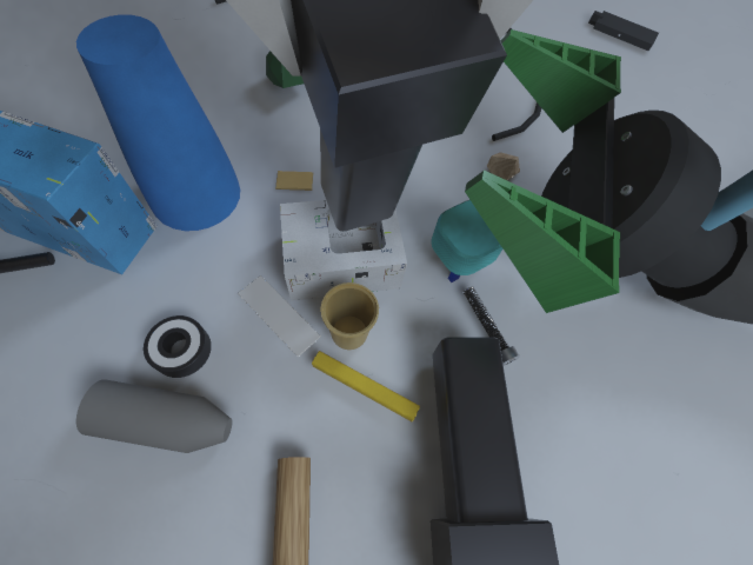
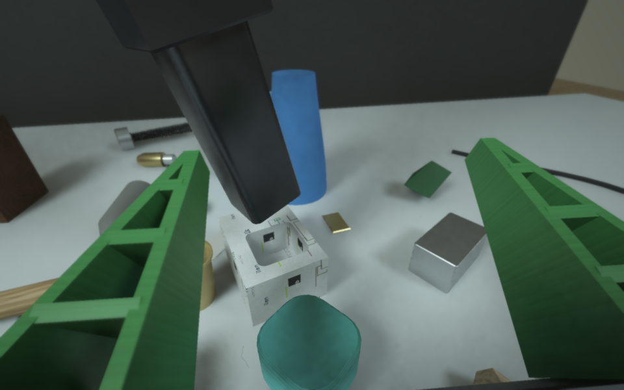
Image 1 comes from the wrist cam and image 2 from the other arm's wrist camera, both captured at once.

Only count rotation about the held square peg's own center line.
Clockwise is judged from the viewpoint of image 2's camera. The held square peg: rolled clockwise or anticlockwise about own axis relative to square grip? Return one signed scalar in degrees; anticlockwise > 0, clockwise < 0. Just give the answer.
20
